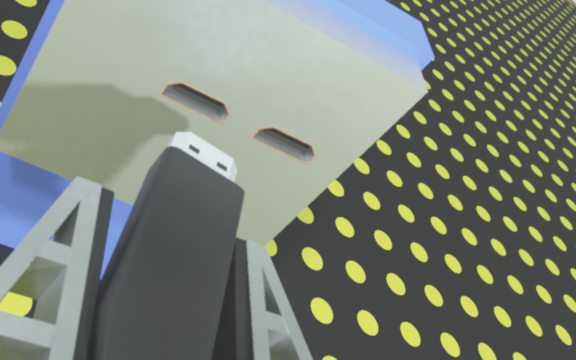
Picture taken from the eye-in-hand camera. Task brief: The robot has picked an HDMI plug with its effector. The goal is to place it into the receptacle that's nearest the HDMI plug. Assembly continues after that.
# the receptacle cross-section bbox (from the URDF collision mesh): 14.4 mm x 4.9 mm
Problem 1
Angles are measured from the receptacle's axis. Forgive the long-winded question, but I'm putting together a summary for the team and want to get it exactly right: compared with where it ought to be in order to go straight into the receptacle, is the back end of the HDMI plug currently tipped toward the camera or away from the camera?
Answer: Toward
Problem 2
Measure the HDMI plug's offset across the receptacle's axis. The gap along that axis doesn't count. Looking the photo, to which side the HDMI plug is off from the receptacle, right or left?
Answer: Right
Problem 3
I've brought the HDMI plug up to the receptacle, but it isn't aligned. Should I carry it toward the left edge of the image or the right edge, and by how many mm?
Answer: The left edge, 2.8 mm
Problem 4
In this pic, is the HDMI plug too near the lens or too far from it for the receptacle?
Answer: Too far
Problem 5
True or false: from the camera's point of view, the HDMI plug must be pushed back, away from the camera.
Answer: False
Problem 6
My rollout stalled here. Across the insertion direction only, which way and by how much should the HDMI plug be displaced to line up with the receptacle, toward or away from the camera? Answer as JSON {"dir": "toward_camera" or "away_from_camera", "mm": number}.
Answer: {"dir": "toward_camera", "mm": 1.2}
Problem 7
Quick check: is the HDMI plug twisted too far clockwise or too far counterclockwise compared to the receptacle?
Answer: clockwise
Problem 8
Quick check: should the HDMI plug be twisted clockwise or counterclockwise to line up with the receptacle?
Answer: counterclockwise
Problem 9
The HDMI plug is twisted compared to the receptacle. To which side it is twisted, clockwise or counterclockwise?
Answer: Clockwise
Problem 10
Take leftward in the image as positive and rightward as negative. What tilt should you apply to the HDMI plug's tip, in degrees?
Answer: 8°
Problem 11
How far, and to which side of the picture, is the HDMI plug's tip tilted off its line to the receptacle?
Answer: 8° to the right
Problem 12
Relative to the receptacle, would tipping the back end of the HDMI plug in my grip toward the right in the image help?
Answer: Yes
